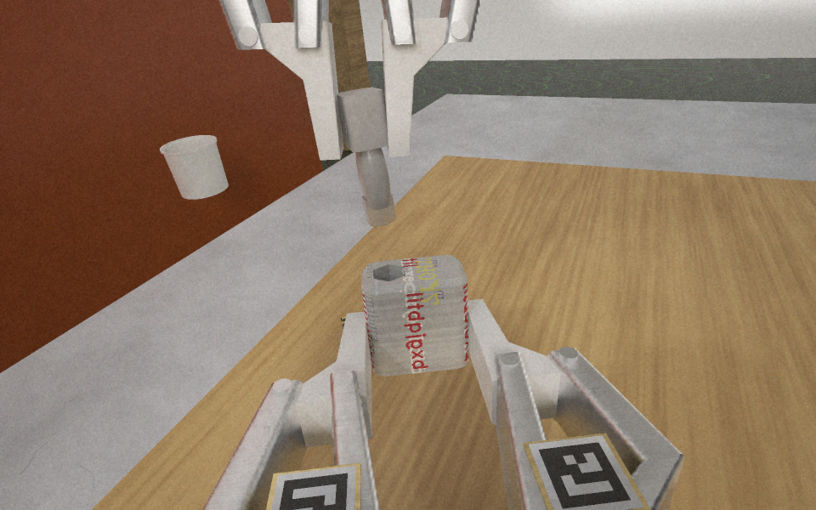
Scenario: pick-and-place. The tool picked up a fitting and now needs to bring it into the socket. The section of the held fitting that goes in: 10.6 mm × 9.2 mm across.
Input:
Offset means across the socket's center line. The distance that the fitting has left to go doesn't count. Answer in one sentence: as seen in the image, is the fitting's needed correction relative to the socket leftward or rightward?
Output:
Its needed correction is rightward.
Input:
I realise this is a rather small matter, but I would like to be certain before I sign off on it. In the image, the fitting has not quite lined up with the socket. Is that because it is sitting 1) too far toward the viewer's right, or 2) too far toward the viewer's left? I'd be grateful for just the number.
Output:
2
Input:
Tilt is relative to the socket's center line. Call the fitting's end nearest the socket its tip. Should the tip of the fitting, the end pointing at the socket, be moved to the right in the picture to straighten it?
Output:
No
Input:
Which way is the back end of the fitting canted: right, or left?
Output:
It's canted left.
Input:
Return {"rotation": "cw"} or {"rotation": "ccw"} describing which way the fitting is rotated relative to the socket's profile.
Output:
{"rotation": "ccw"}
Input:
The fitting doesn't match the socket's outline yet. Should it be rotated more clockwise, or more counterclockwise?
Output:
It should be rotated more clockwise.
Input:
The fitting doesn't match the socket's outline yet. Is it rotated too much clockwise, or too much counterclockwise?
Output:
It's rotated too much counterclockwise.
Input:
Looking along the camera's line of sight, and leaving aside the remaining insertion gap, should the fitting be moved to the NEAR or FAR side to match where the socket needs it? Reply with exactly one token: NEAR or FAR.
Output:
NEAR
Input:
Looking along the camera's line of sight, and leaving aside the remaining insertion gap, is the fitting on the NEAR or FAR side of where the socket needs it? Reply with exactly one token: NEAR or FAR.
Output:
FAR
